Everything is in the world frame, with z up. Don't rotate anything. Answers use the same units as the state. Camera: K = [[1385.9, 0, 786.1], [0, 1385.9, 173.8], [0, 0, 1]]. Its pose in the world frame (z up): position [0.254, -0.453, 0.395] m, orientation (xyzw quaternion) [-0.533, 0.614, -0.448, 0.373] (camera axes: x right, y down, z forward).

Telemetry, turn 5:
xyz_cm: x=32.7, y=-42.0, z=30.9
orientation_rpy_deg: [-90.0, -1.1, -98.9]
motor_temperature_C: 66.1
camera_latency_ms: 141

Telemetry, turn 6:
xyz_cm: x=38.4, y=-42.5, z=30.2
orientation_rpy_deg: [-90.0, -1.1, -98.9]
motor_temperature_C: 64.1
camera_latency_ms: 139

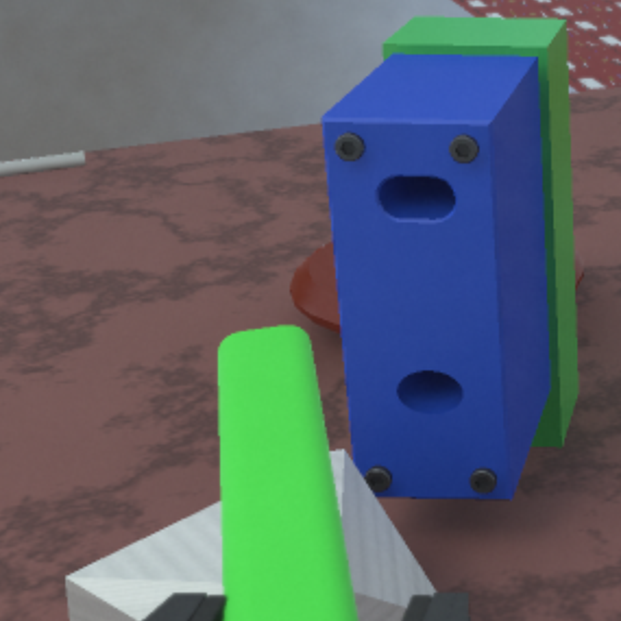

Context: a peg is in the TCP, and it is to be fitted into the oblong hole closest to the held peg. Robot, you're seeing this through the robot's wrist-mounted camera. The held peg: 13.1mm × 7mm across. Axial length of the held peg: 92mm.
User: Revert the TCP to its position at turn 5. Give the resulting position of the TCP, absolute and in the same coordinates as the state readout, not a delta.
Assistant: x=32.7, y=-42.0, z=30.9
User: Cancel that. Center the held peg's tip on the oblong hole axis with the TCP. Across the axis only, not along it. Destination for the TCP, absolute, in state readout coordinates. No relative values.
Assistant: x=38.3, y=-43.1, z=30.2
